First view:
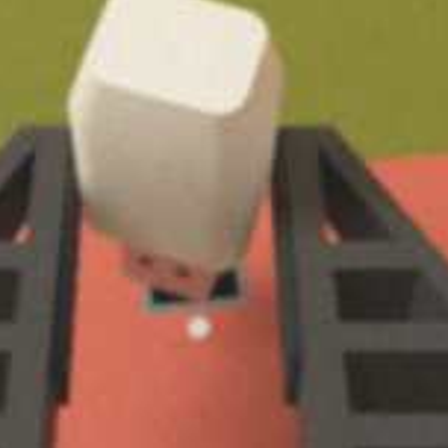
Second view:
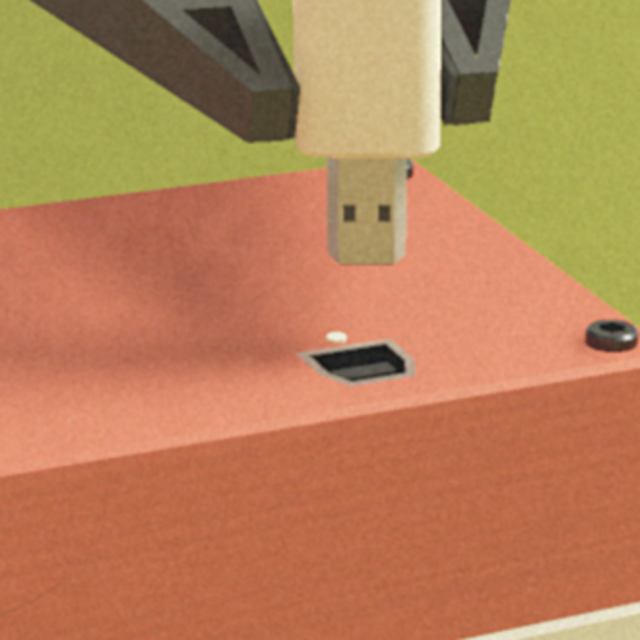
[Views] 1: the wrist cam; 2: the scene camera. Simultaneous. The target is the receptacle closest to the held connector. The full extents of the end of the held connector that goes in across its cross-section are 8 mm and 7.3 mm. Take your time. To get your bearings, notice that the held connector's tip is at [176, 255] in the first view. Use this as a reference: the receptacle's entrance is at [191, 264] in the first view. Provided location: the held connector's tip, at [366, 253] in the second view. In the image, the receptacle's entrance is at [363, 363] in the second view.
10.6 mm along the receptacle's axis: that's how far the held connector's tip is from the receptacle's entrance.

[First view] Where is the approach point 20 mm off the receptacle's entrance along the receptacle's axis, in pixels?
[192, 172]
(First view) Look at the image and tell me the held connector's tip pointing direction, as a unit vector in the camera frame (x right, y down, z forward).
[0.00, 0.50, 0.86]
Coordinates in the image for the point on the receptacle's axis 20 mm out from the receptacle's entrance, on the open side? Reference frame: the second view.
[365, 180]
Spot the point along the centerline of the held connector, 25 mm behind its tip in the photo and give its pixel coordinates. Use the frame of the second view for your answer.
[366, 17]
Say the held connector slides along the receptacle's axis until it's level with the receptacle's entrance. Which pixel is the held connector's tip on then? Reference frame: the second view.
[365, 348]
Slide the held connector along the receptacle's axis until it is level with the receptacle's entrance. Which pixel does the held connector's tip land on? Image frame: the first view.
[177, 299]
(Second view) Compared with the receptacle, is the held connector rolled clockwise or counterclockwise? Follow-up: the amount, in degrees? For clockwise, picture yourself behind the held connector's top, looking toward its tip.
clockwise, 24 degrees
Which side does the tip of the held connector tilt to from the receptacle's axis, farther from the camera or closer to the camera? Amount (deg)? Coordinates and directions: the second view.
closer, 1 degree
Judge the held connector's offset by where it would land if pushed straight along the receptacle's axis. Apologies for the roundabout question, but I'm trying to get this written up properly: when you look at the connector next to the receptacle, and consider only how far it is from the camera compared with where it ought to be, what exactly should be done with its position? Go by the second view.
Move it closer to the camera
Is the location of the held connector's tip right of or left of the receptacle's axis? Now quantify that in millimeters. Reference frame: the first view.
left, 1.4 mm
